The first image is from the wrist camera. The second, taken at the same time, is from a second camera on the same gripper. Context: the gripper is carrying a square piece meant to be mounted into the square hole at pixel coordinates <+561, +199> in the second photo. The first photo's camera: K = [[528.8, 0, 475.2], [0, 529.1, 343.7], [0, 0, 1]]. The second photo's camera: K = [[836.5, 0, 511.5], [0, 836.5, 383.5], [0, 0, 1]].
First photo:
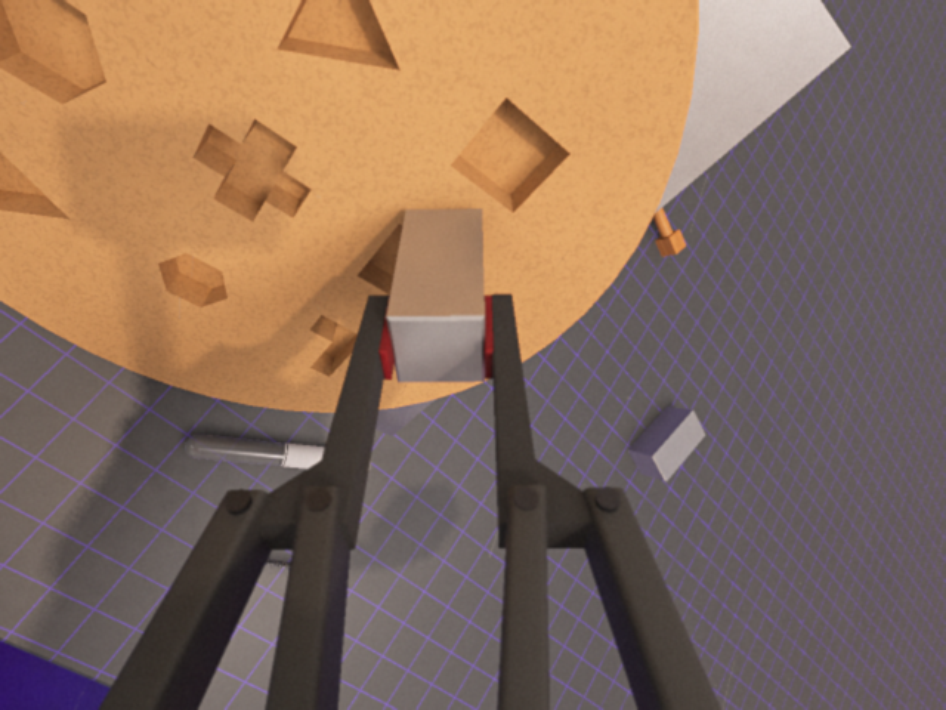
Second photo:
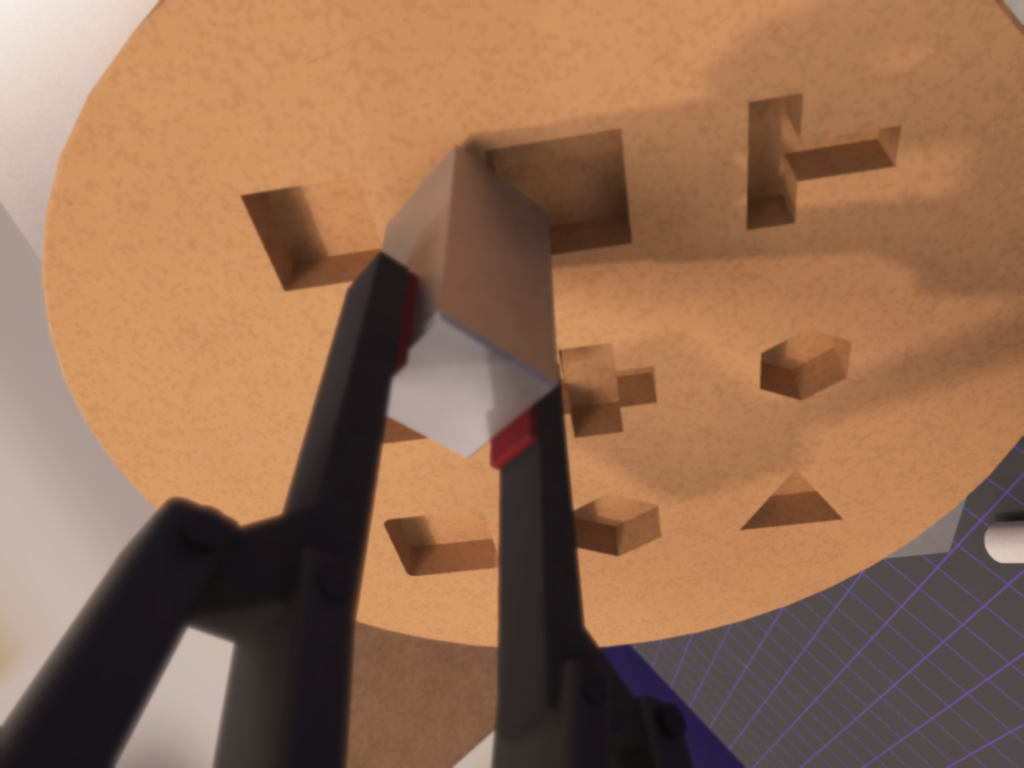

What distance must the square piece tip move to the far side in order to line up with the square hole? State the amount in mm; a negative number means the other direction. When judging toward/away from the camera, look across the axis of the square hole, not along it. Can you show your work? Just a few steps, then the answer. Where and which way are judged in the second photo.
The second photo: tip at (467, 216), square hole at (561, 199)
The first photo: tip at (446, 240), square hole at (410, 271)
Let g be the gap along the axis, d the offset away from the second photo's camera, and s the offset to the right in the second photo
s ≈ -19.7 mm
In the second photo it looks 1.7 mm out along the axis: 0.53 g + 0.85 d + 0.09 s = 1.7
In the first photo it looks -11.9 mm out along the axis: 0.6 g - 0.49 d + 0.64 s = -11.9
Solving: g = 3.0 mm, d = 2.2 mm
So: -2.2
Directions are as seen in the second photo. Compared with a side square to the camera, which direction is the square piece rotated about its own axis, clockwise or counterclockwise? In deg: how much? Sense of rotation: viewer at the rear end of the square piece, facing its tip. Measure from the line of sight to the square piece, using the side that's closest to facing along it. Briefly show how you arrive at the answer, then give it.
Across its tip, its midline runs from (423, 186) to (508, 245)
Square to the camera, that would run from (412, 212) to (520, 221)
So it's rolled about 34° clockwise
So: Clockwise, 34°
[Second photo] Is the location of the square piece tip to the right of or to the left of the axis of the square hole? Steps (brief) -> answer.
Tip at (467, 216), square hole at (561, 199)
Gap along the axis ≈ 3.0 mm
Pushed straight in, it lands at (467, 209)
Its miss has a component of 93.8 px left
Scale that way ≈ 4.76 px/mm
Offset = 93.8 / 4.76 = 19.7 mm
So: Left
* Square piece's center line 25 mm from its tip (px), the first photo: (443, 287)
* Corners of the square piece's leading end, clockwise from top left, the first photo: (408, 210), (479, 209), (480, 268), (415, 268)
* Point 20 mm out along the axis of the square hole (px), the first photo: (404, 307)
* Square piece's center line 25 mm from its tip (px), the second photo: (461, 290)
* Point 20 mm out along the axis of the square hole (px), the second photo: (565, 254)
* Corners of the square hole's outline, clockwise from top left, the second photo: (483, 150), (621, 128), (632, 243), (508, 261)
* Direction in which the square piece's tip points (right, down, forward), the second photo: [0.00, -0.69, 0.72]
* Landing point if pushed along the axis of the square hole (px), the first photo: (446, 235)
